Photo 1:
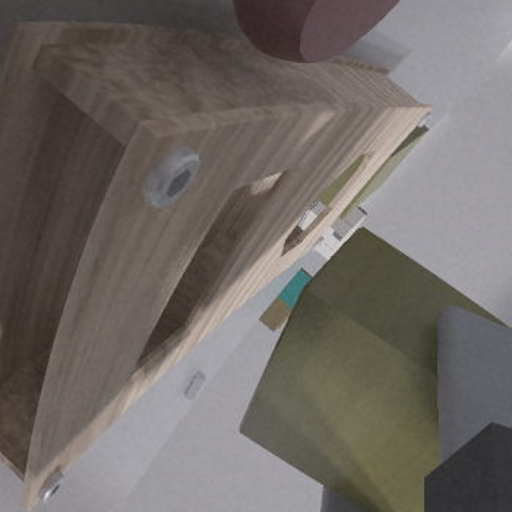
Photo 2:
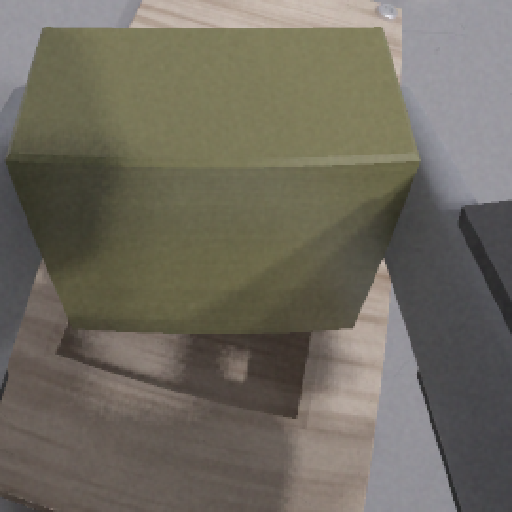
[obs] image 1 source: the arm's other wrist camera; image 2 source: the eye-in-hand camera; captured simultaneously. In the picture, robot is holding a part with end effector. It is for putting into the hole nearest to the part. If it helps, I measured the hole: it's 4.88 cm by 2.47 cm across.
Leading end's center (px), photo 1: [290, 335]

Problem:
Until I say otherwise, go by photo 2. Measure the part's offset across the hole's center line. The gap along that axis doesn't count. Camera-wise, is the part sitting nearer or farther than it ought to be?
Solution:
farther

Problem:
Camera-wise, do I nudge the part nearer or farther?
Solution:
nearer
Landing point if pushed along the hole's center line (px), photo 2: [198, 317]
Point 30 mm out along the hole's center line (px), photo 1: [319, 374]

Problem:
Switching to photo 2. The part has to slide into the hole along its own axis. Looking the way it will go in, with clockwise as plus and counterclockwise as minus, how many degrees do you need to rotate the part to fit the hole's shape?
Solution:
+13°
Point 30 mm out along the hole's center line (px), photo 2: [212, 275]
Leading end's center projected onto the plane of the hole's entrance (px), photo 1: [216, 272]
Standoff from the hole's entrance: 20.5 mm
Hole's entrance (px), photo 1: [206, 278]
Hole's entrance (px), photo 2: [191, 335]
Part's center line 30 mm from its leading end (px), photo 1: [412, 414]
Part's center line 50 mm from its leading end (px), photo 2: [212, 88]
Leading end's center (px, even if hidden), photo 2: [212, 276]
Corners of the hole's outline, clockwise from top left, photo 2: [95, 252], [316, 312], [297, 418], [54, 351]
